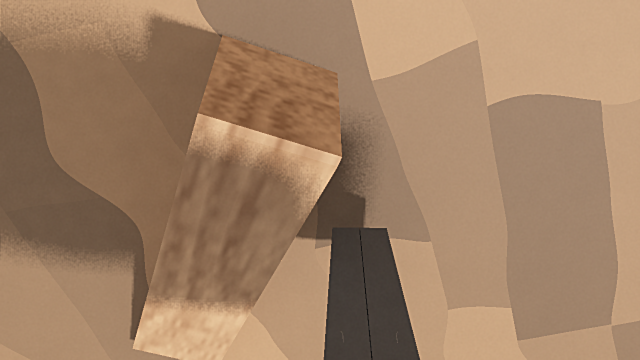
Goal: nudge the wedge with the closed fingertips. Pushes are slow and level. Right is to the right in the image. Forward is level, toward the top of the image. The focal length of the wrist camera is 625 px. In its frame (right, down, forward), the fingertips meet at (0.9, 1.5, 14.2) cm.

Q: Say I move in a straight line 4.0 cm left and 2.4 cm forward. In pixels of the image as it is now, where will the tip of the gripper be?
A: (168, 157)

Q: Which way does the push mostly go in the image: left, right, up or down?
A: left

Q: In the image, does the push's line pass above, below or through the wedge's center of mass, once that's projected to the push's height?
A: Above it

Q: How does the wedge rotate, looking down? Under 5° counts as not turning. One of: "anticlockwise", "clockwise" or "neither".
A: anticlockwise
